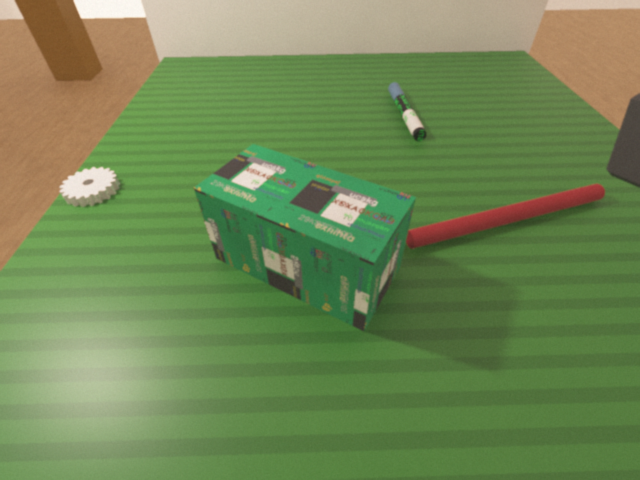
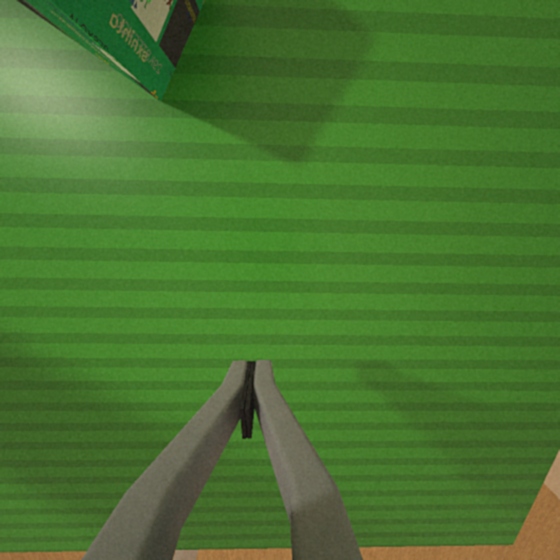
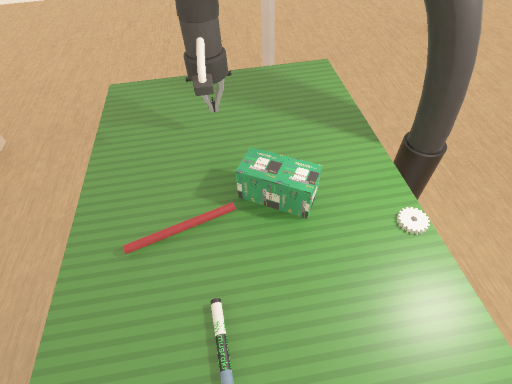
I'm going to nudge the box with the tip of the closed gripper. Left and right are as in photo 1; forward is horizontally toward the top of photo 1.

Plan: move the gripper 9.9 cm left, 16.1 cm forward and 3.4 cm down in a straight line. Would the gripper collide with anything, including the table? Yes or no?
Yes
